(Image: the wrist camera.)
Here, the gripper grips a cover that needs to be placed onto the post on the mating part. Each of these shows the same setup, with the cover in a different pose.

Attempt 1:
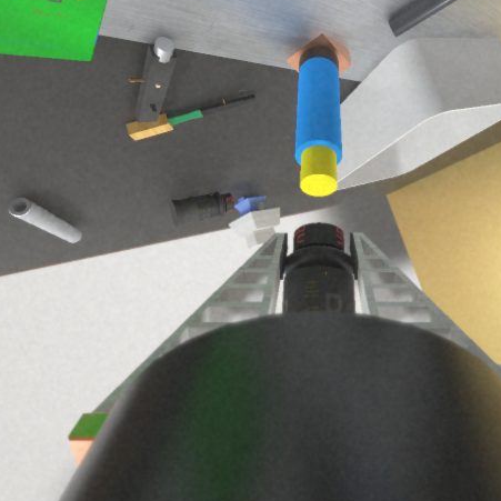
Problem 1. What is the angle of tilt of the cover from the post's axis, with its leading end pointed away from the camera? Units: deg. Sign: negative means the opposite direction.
0
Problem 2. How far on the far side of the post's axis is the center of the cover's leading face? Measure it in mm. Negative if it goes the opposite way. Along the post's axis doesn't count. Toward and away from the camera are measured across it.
0.0
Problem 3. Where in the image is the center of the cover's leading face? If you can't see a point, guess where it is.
[318, 234]
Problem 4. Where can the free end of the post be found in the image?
[318, 185]
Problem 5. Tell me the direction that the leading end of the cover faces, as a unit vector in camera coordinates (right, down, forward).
[0.00, -0.83, 0.55]

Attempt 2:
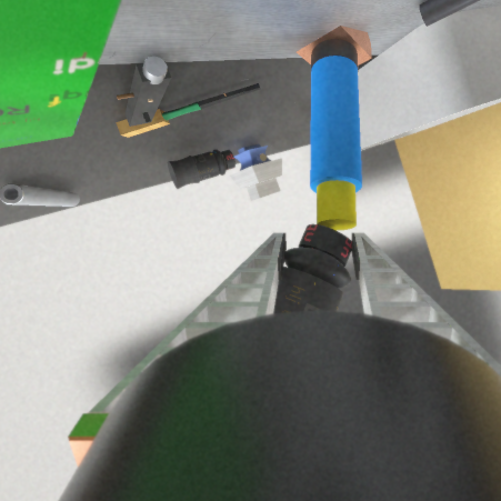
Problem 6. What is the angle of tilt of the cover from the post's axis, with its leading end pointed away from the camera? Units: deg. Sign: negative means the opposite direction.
2
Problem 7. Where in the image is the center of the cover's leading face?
[330, 235]
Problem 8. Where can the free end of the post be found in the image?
[336, 225]
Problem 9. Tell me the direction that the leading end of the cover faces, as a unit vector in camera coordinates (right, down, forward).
[0.38, -0.86, 0.34]
